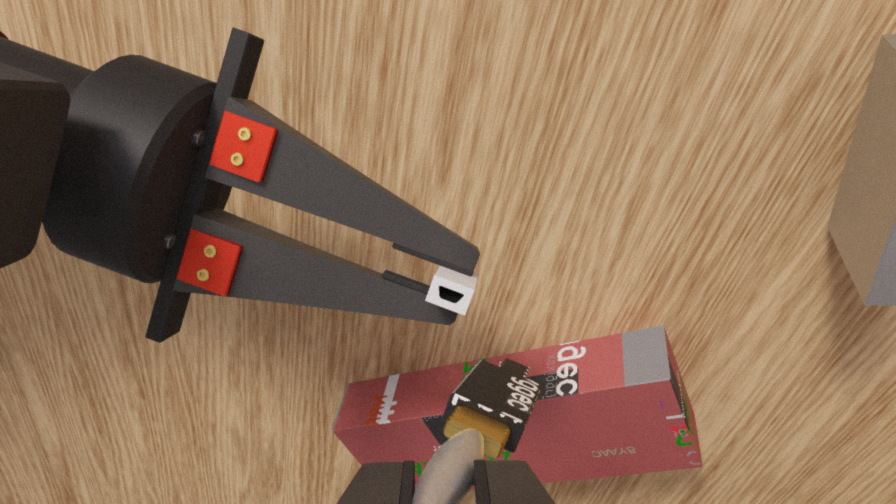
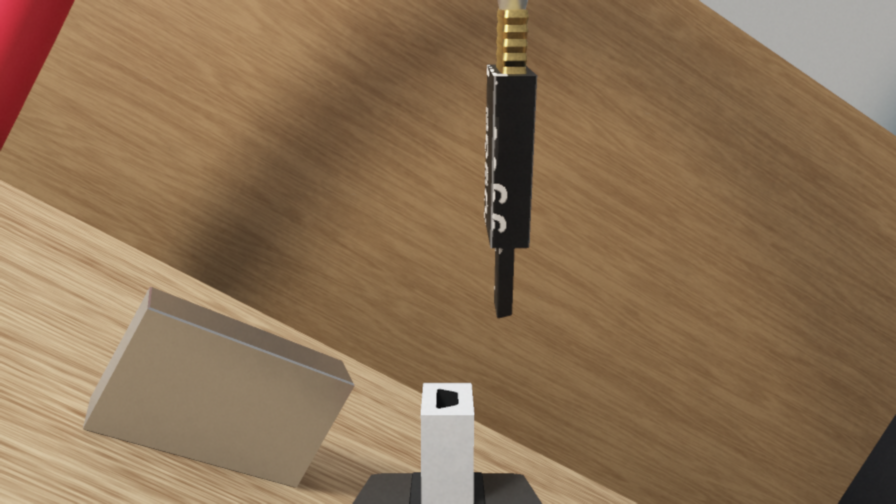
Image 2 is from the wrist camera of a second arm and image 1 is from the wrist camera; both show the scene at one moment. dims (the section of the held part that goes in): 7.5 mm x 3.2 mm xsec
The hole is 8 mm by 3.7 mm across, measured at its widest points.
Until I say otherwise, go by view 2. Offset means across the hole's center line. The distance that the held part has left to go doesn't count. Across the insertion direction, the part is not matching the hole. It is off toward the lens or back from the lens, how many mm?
Back from the lens, 26 mm.
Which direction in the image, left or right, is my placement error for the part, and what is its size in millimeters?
Right, 10 mm
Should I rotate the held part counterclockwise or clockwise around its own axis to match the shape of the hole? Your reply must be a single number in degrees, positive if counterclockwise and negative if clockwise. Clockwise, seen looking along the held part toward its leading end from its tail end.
-0.7
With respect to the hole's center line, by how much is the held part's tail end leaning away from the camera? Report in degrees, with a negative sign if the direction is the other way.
-10.4
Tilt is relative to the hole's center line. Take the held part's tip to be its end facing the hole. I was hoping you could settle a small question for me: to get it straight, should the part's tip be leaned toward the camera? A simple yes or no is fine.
Yes
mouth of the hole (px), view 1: (449, 295)
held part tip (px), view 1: (516, 367)
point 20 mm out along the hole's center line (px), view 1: (442, 312)
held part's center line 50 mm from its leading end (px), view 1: (478, 428)
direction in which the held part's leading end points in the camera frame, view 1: [0.26, -0.09, 0.96]
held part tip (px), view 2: (503, 310)
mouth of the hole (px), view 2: (447, 398)
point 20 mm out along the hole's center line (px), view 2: (447, 279)
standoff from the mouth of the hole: 0.8 cm
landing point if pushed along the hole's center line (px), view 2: (502, 346)
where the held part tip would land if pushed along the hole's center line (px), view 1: (516, 359)
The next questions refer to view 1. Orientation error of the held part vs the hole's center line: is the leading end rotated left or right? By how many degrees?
right, 10.1°
